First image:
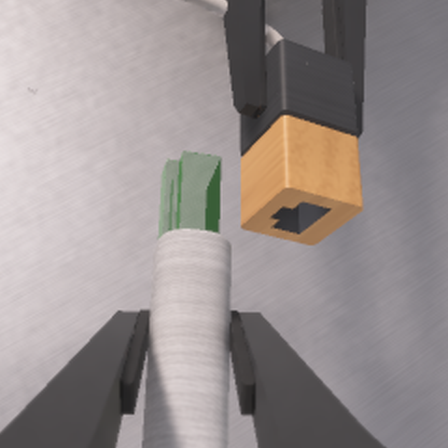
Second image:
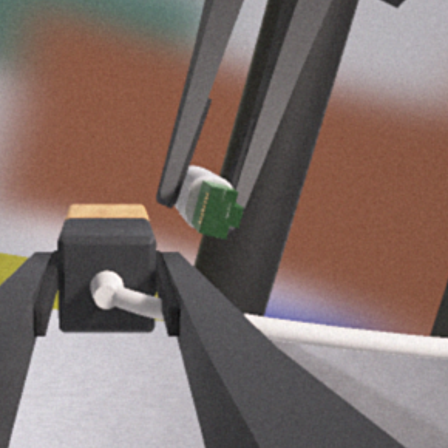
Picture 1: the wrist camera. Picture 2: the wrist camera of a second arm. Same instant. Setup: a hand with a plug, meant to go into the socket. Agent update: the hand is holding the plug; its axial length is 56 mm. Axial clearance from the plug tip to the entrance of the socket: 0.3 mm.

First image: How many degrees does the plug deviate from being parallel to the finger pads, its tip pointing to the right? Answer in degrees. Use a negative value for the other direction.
1.4
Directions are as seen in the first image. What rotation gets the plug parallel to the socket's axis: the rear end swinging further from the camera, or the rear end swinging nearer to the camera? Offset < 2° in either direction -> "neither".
neither
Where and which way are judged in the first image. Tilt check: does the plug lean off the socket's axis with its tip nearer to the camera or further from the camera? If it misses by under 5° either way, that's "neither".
neither
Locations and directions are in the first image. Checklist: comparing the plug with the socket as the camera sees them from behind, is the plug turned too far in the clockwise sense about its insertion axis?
No
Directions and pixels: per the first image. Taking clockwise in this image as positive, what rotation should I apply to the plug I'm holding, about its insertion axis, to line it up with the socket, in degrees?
+13.1°
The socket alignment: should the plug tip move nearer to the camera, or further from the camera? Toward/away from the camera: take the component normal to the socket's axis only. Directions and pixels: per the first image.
Further
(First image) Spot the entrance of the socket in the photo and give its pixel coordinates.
(300, 218)
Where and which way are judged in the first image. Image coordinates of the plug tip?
(195, 169)
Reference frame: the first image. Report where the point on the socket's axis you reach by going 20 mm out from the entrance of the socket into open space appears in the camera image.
(304, 312)
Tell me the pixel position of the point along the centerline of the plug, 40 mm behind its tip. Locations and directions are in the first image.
(186, 392)
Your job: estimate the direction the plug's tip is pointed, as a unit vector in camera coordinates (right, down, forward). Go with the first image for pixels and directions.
[0.02, -0.93, 0.38]
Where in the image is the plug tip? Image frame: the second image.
(218, 212)
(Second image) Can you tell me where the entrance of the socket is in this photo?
(106, 243)
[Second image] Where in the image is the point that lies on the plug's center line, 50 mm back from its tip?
(192, 189)
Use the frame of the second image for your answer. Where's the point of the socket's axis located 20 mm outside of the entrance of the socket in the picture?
(106, 226)
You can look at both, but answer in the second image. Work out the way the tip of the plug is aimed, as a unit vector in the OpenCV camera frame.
[-0.01, 0.18, -0.98]
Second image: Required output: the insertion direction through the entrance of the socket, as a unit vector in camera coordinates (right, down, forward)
[0.00, 0.21, -0.98]
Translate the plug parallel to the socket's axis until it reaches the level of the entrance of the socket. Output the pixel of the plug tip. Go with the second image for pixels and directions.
(219, 213)
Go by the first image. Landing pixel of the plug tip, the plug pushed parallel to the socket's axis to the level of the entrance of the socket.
(195, 168)
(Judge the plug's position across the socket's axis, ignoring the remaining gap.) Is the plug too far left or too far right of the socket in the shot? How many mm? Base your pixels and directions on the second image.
Right, 26 mm
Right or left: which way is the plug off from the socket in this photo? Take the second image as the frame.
It's off to the right.
